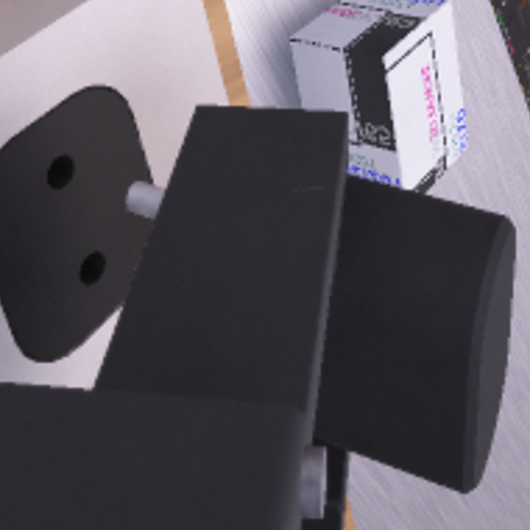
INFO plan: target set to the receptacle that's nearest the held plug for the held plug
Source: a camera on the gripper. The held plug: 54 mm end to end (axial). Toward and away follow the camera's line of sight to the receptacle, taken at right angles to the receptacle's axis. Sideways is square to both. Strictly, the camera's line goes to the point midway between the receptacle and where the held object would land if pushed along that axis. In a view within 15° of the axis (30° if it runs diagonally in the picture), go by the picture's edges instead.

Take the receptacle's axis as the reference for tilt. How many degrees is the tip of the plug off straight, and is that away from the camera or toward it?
15.7°, toward the camera

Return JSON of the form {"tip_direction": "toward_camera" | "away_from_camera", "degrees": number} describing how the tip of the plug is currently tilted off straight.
{"tip_direction": "toward_camera", "degrees": 15.7}

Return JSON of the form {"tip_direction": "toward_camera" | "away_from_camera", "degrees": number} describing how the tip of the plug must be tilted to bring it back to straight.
{"tip_direction": "away_from_camera", "degrees": 15.7}
